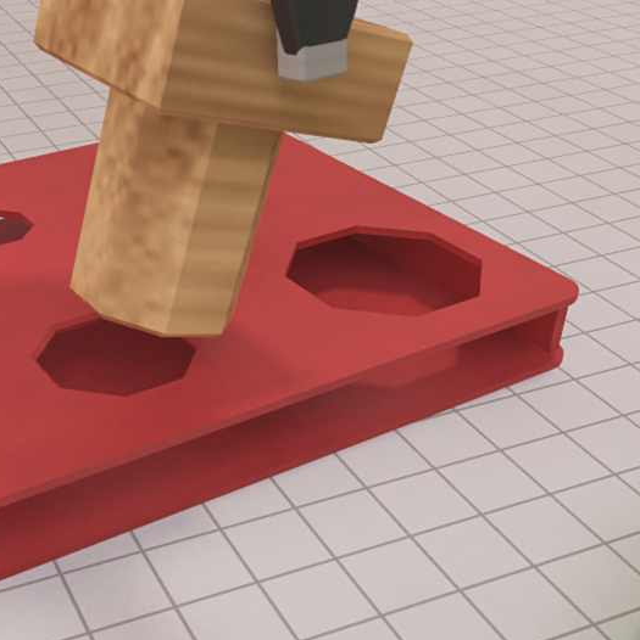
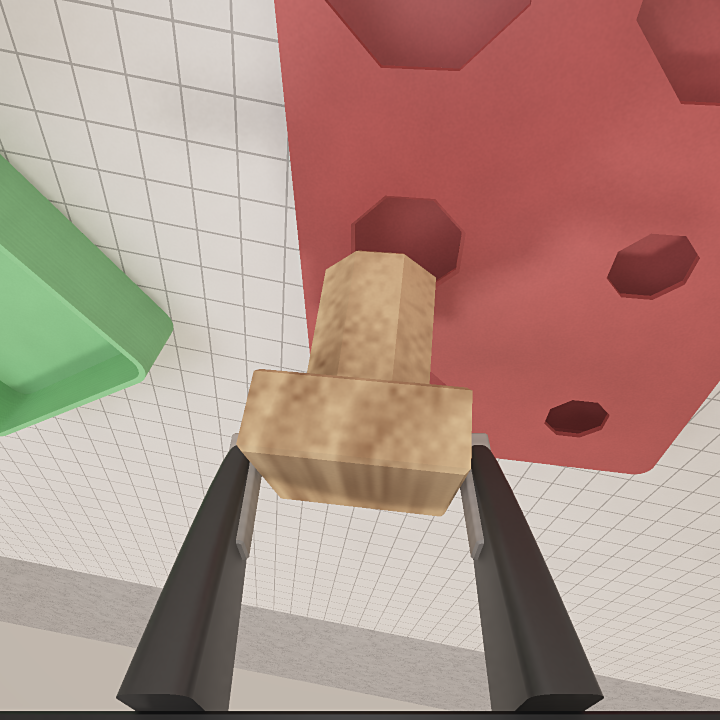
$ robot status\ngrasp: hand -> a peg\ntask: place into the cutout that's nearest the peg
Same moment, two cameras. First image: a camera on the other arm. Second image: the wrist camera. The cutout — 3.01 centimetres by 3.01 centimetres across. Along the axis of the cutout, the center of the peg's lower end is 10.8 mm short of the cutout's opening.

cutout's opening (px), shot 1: [117, 349]
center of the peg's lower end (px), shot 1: [151, 307]
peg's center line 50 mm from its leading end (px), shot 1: [217, 34]
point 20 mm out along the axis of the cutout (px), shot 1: [112, 258]
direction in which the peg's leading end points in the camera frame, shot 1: [-0.23, 0.86, 0.45]
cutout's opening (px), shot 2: [406, 249]
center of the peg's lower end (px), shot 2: [380, 283]
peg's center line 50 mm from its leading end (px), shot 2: [359, 455]
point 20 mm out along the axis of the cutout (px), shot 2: [400, 291]
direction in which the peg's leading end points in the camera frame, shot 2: [0.12, -0.88, 0.45]
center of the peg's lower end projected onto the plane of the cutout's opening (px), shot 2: [384, 261]
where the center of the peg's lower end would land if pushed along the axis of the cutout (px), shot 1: [153, 356]
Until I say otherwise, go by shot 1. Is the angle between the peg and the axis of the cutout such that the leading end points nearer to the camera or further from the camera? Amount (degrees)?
nearer, 9 degrees
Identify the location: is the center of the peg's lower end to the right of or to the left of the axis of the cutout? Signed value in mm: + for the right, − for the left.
+7
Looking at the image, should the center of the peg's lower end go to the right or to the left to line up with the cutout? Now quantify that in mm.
left, 7 mm
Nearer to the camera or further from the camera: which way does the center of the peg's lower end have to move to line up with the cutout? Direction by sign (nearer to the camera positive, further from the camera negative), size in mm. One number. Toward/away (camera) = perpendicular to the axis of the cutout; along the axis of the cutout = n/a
-3
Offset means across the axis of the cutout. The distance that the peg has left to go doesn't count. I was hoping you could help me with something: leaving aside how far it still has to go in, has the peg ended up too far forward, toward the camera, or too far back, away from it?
forward
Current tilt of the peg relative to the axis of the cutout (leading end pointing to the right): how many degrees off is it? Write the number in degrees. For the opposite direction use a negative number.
-15
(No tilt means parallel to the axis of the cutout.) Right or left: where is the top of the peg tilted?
right
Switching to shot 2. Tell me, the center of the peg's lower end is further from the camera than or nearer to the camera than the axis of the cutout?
further
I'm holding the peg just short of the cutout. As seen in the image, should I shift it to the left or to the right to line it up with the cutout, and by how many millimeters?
To the right, 6 mm
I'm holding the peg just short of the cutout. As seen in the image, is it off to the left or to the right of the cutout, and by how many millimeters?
To the left, 6 mm
